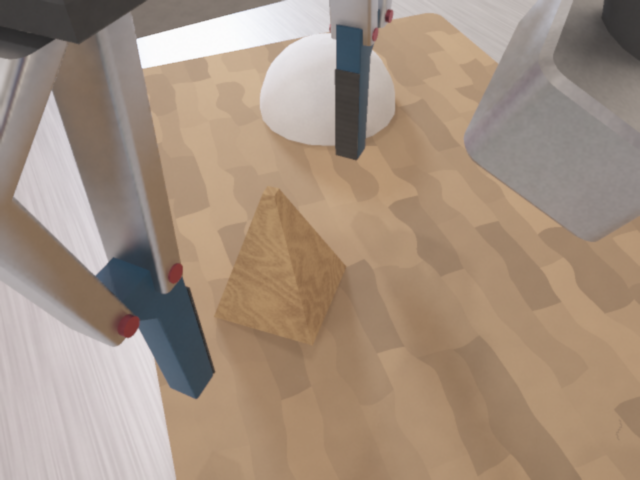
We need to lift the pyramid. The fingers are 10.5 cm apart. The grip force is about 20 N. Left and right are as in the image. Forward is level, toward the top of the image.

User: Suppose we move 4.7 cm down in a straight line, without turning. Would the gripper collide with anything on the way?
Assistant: Yes
